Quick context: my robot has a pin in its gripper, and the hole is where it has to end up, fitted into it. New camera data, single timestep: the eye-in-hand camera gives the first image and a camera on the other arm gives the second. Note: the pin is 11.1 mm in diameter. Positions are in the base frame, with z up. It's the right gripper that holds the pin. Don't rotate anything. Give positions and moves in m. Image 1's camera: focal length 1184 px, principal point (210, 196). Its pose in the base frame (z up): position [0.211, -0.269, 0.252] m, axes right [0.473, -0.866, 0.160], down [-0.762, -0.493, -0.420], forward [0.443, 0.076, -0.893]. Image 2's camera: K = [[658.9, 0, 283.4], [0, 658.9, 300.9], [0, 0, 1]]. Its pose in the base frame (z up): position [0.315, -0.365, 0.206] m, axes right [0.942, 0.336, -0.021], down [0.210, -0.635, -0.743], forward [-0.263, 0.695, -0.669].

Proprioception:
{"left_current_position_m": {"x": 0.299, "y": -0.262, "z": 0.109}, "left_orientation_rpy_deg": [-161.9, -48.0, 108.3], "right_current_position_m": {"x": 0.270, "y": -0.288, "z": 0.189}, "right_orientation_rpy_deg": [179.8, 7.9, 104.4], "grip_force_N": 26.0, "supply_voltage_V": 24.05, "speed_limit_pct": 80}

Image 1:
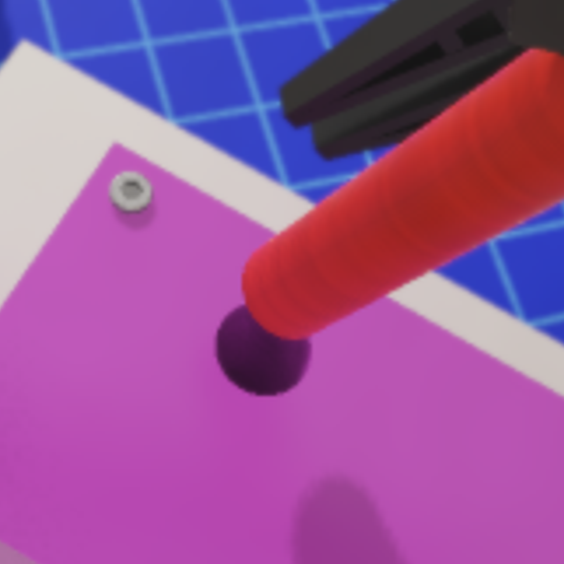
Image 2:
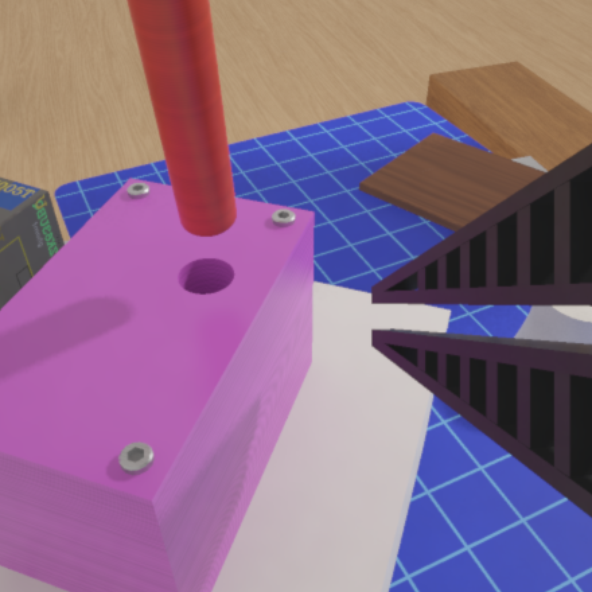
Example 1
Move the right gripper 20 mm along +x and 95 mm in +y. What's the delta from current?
{"x": 0.020, "y": 0.095, "z": 0.000}
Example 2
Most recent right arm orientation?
[179.8, 7.9, 104.4]
